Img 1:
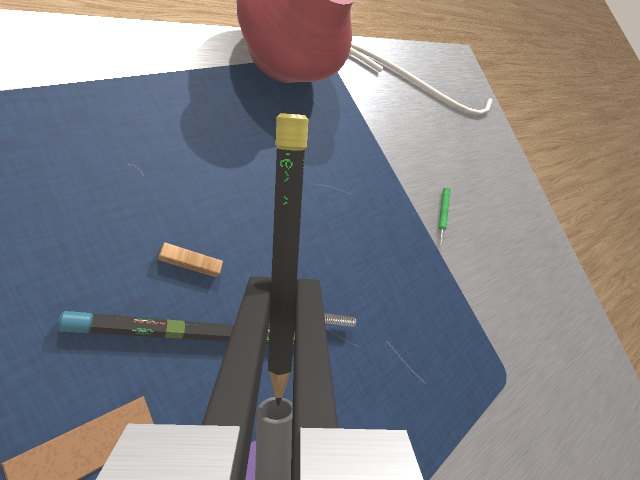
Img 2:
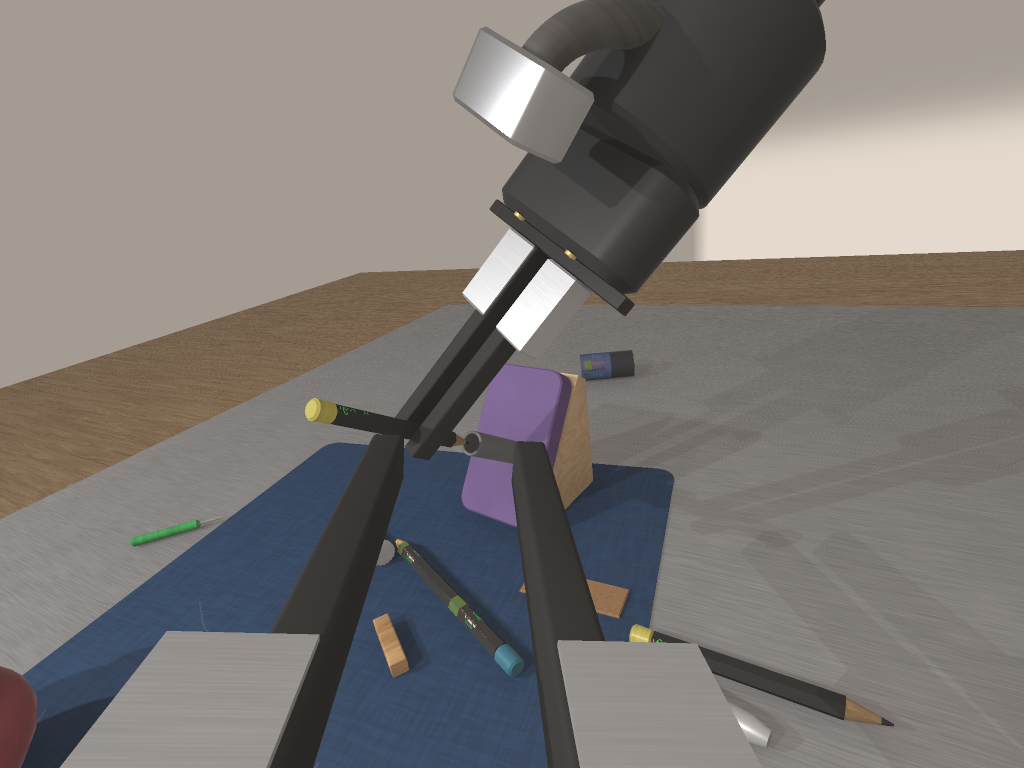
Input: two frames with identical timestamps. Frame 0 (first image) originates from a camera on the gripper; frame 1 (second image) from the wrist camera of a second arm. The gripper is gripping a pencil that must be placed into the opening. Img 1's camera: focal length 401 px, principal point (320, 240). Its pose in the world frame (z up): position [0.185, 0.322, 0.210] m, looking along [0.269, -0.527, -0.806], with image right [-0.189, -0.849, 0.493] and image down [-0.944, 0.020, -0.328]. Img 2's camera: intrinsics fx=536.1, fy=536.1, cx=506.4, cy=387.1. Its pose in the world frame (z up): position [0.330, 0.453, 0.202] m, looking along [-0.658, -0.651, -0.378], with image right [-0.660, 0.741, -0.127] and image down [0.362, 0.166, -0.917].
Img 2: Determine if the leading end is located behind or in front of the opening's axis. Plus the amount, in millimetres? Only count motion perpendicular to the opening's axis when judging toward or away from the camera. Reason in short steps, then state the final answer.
Img 2: leading end at (468, 443), opening at (471, 443)
Img 1: leading end at (278, 404), opening at (276, 408)
Let g be the gap along the axis, d the offset away from img 2's camera, and s the offset downward in img 2
s ≈ 0.2 mm
In img 2 it looks 1.3 mm out along the axis: 0.63 g + 0.78 d = 1.3
In img 1 it looks 0.4 mm across the axis (right is positive): 0.85 d - 0.52 s = 0.4
Solving: g = 1.3 mm, d = 0.6 mm
So: 0.6 mm behind
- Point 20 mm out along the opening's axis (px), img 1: (279, 357)
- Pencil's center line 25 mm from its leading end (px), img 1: (281, 339)
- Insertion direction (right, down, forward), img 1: [-0.07, 0.96, 0.27]
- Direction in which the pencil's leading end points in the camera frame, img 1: [-0.07, 0.96, 0.27]
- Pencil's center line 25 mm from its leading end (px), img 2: (436, 436)
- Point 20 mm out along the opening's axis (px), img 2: (445, 437)
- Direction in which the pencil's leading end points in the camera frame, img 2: [0.56, 0.22, 0.80]
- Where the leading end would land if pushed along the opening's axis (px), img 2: (470, 443)
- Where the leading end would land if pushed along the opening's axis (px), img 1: (278, 407)
